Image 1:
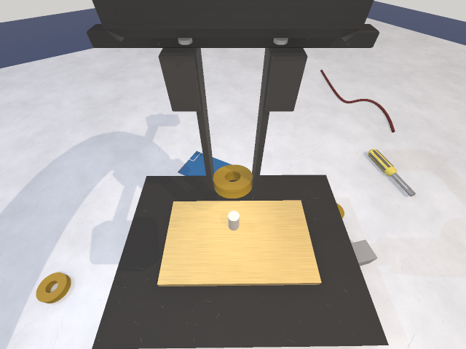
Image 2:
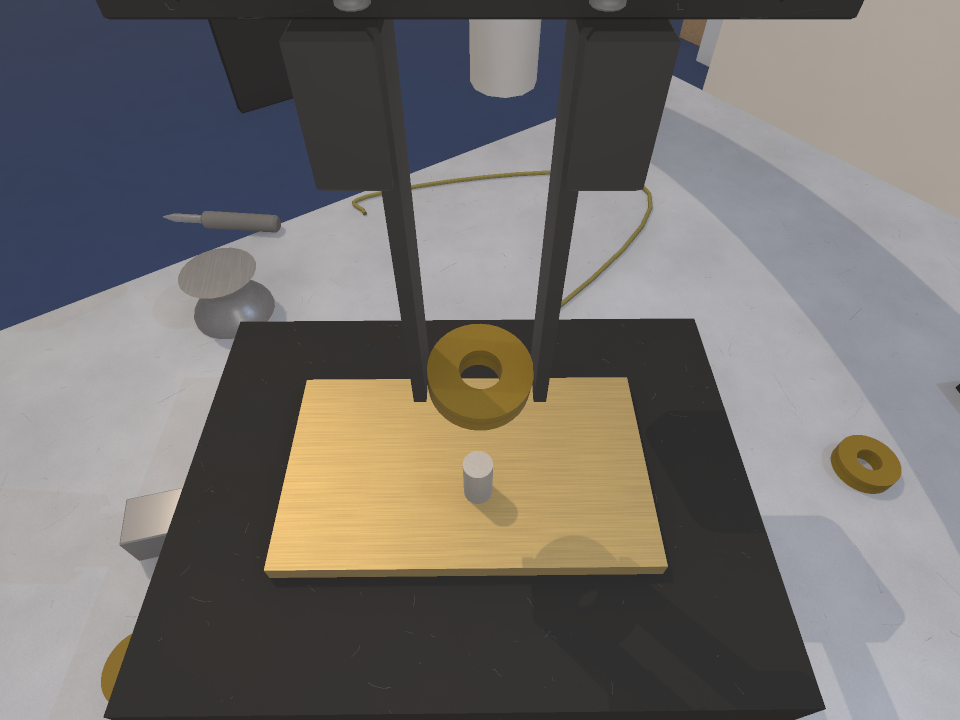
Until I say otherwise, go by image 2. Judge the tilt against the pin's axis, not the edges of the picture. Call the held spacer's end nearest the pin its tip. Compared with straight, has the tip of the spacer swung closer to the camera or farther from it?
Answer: farther

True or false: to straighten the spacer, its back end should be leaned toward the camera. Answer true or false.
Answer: false

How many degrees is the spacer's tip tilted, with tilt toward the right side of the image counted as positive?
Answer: -3°

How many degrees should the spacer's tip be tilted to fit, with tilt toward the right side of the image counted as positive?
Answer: 3°

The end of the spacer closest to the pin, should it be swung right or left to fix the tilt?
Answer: It should be swung right.
